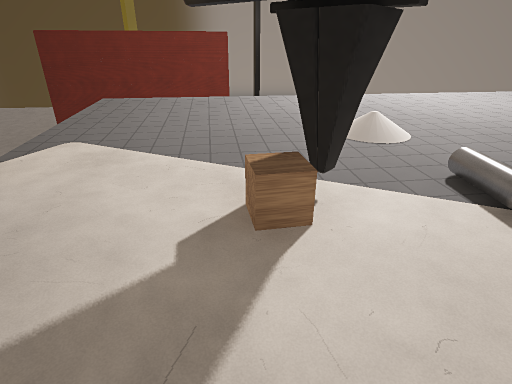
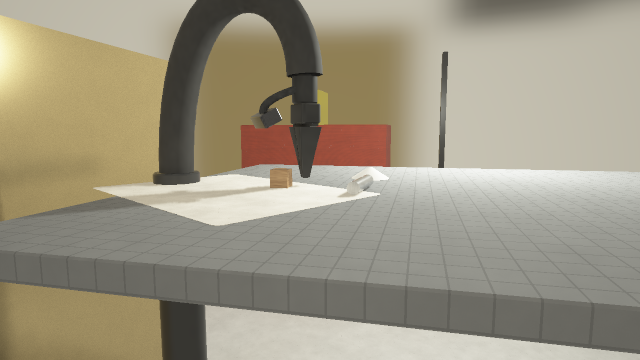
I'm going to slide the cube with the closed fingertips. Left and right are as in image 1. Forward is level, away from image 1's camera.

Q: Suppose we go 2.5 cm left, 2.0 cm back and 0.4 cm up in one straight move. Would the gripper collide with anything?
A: Yes.
